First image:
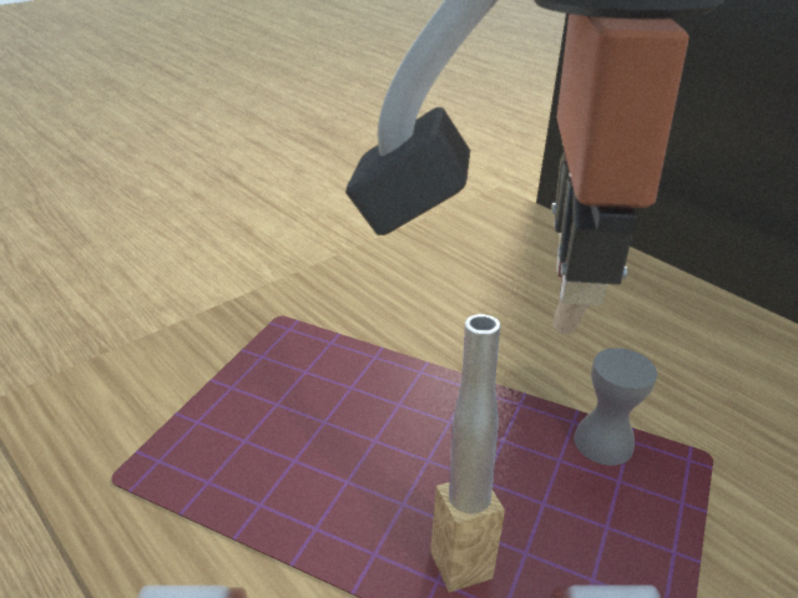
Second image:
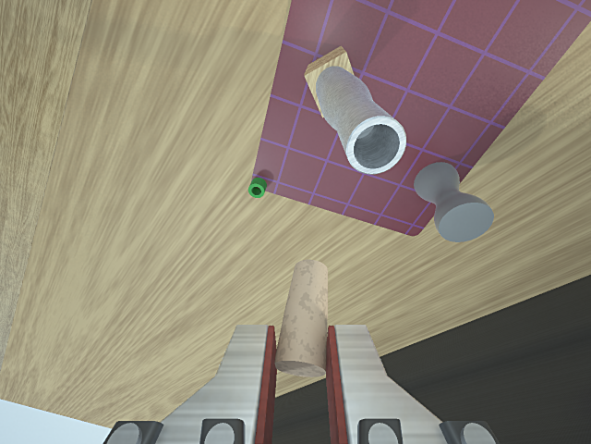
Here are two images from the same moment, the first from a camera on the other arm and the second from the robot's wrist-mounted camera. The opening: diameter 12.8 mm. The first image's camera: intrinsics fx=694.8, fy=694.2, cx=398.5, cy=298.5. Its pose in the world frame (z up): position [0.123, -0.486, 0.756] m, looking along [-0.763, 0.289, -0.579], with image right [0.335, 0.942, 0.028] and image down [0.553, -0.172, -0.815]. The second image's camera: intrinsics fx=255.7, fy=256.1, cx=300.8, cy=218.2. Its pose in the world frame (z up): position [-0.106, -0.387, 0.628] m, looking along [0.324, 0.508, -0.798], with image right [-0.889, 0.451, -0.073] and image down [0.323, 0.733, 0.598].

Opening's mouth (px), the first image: [482, 323]
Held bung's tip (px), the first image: [563, 326]
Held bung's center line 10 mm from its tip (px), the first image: [571, 308]
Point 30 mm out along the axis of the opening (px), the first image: [486, 267]
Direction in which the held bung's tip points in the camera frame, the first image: [-0.17, 0.76, 0.63]
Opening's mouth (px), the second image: [376, 147]
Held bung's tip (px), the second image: [311, 269]
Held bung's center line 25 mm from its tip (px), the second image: [301, 354]
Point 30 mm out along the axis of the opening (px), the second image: [415, 203]
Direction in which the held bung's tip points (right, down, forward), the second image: [0.13, -0.71, 0.69]
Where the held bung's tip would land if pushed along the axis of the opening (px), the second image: [310, 242]
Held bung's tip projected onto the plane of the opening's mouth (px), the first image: [560, 350]
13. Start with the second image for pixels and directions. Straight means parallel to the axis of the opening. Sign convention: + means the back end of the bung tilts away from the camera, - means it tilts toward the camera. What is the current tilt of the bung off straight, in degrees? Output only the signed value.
+8.5
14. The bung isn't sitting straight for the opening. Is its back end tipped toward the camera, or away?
Away
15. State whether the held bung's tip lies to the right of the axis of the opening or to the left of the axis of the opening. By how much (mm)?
Left, 26.9 mm
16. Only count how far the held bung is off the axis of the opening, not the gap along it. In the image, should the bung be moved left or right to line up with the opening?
Right
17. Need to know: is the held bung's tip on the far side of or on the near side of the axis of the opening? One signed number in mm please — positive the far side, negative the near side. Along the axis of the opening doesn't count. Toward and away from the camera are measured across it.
28.3
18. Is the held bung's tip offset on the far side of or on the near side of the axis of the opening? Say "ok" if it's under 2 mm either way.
Far side
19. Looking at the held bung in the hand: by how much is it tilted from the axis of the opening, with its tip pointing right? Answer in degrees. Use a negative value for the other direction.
10.0
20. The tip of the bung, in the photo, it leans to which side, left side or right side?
right
